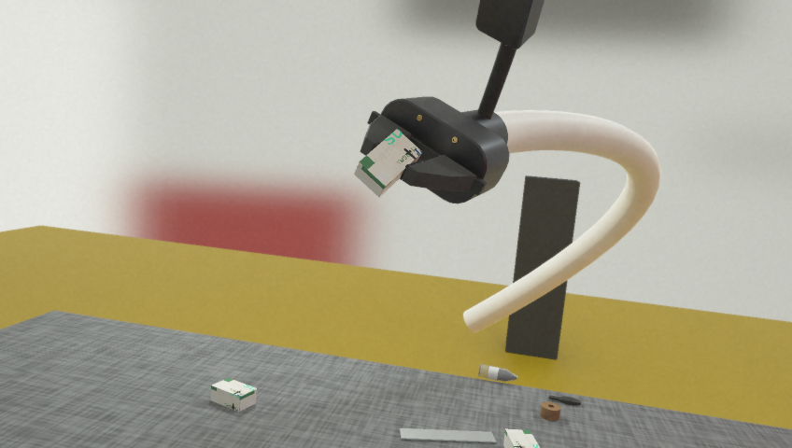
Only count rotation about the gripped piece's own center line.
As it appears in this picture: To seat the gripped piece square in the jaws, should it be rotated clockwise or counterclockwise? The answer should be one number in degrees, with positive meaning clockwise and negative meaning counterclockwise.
-15
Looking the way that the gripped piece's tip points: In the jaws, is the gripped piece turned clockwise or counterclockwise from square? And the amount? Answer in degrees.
Counterclockwise, 15°
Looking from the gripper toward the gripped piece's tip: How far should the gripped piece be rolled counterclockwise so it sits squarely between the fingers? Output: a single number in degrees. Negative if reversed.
-15
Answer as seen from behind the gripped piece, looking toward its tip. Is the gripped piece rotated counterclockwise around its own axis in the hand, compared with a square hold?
Yes
